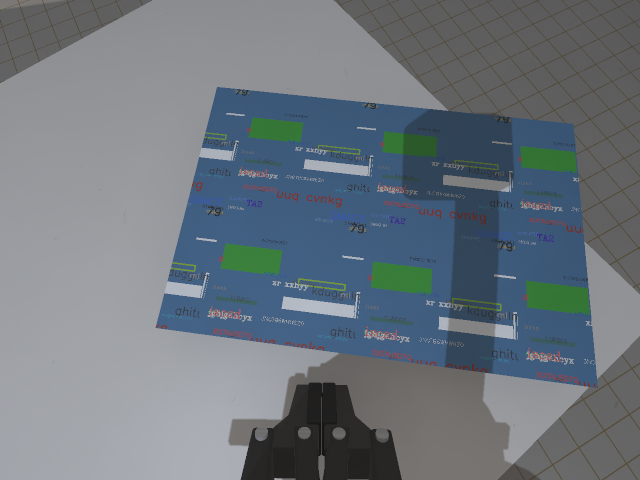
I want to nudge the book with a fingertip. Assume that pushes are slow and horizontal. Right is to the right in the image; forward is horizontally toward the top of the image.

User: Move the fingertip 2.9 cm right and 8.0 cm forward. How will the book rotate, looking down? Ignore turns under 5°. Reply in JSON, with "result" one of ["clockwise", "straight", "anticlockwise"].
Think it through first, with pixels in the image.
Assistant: The push goes from (321, 398) to (379, 223).
In the image, it goes mostly up.
The center of mass is at (378, 224).
The push's line passes through the center of mass.
Pushing up, through the center of mass, slides it with almost no turn.
Answer: {"result": "straight"}

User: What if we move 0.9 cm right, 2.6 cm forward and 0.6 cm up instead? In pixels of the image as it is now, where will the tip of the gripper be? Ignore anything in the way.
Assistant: (343, 335)

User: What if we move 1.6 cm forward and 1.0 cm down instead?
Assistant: (321, 357)

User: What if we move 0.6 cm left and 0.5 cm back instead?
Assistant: (309, 412)
